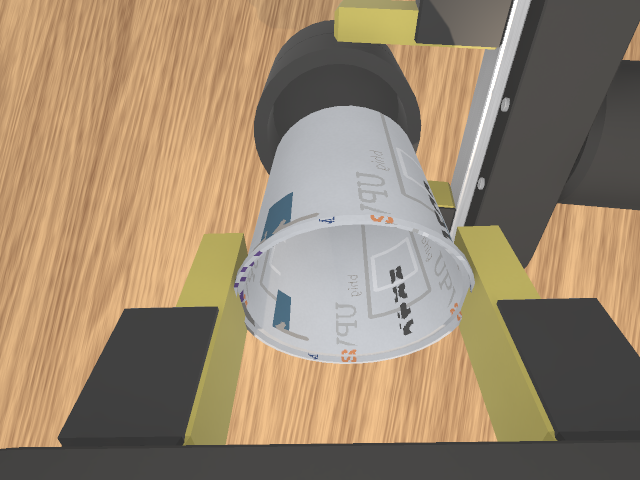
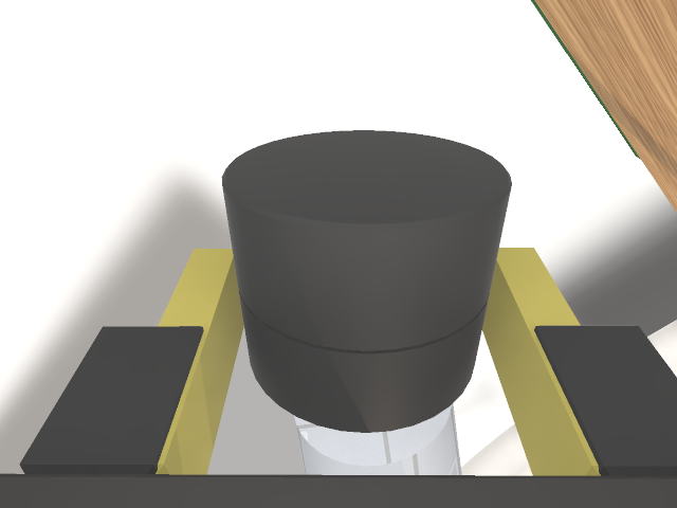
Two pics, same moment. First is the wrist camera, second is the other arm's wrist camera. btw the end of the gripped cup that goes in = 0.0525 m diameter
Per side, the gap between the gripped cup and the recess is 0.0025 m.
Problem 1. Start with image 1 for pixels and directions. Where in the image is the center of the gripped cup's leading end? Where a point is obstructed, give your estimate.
(343, 171)
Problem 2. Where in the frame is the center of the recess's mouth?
(337, 137)
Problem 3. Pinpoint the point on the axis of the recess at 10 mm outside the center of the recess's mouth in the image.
(337, 148)
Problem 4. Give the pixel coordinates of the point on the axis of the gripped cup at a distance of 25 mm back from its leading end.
(346, 216)
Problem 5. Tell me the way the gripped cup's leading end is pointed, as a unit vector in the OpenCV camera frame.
[0.00, -0.72, 0.70]
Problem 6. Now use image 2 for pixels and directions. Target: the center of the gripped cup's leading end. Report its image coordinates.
(370, 392)
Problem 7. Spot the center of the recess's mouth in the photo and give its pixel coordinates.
(360, 337)
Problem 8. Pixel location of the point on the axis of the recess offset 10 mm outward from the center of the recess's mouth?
(360, 361)
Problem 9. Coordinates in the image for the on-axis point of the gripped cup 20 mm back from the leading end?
(376, 431)
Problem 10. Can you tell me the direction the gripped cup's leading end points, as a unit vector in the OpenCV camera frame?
[-0.15, -0.86, -0.49]
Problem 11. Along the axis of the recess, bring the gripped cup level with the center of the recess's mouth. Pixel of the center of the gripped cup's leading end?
(372, 341)
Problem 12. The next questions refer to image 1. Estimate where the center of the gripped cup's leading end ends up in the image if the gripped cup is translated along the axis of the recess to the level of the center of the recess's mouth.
(341, 145)
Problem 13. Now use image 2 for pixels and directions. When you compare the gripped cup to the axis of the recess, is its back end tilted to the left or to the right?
right
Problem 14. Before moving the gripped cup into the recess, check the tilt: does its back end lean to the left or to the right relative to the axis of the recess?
right
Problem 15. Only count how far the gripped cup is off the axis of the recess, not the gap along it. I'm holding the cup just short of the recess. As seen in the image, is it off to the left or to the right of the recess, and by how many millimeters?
To the right, 3.7 mm
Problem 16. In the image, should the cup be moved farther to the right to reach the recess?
No
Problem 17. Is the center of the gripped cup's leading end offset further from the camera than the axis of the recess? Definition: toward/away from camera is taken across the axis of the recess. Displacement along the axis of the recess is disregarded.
no
